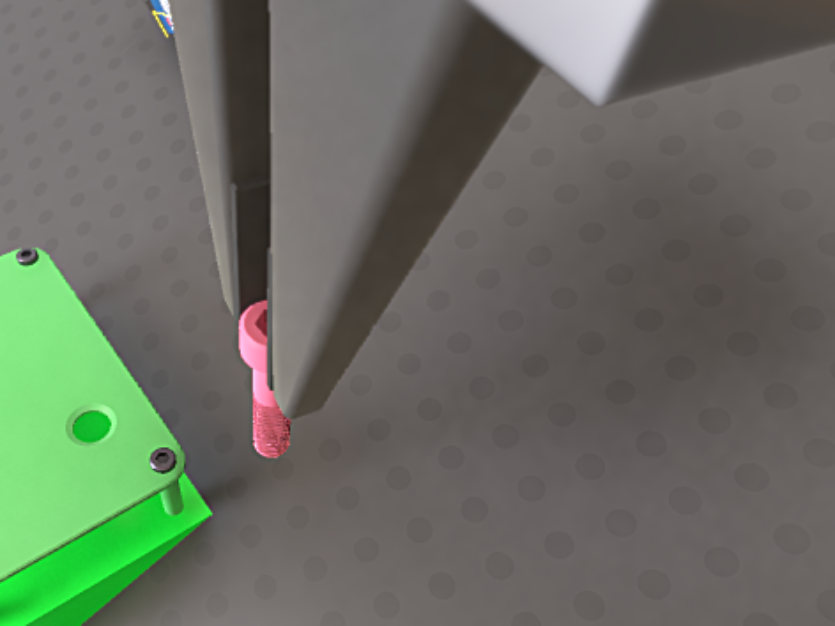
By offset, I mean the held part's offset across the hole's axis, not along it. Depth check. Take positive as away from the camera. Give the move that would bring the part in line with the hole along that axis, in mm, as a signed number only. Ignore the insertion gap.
+18.3
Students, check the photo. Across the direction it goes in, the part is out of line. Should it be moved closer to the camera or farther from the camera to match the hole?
Farther
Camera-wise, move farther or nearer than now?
Farther
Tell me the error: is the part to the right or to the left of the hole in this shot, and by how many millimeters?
To the right, 39.3 millimeters
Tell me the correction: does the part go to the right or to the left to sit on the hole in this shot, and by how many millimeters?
To the left, 39.3 millimeters
